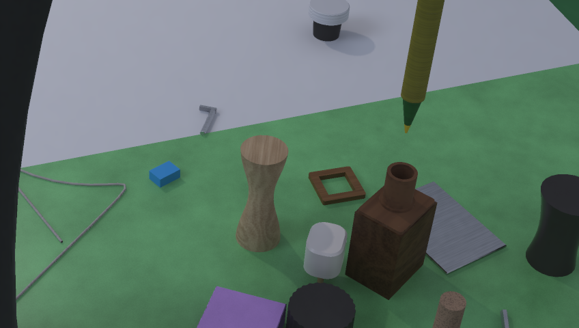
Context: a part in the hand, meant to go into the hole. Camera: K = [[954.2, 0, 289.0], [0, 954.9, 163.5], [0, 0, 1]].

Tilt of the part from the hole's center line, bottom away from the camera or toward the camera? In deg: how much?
0°

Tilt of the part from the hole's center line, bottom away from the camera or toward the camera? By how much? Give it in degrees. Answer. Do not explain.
0°

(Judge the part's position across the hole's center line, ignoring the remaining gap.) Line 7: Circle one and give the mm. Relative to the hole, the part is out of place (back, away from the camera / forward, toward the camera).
Back, away from the camera, 2.5 mm

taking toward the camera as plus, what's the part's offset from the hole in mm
-2.5 mm
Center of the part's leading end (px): (406, 132)
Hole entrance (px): (402, 171)
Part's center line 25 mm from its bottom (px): (411, 103)
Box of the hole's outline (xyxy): [390, 164, 414, 179]
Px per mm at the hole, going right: 1.4
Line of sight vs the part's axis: 54°
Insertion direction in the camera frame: [-0.07, 0.77, 0.63]
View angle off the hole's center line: 52°
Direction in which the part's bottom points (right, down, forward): [-0.07, 0.77, 0.63]
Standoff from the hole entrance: 33.1 mm
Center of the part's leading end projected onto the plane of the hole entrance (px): (399, 168)
